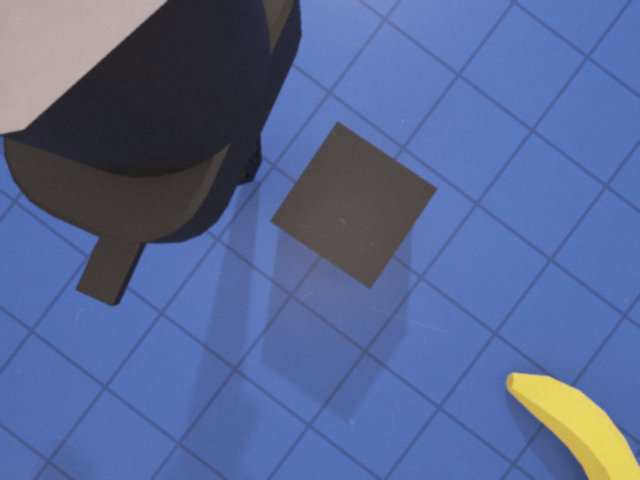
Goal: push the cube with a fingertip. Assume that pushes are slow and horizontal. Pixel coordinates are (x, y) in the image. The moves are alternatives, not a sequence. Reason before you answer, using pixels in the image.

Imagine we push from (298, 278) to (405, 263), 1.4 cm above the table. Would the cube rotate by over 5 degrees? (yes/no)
Center of mass: (350, 209)
Looking along the push, its line passes 3.2 cm right of the center of mass.
Pushing on the right turns it counterclockwise.
Answer: yes

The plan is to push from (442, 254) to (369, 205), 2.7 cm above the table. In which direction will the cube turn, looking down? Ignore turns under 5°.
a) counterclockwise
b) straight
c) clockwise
Center of mass: (350, 209)
Looking along the push, its line passes 0.8 cm right of the center of mass.
Pushing on the right turns it counterclockwise.
Answer: a
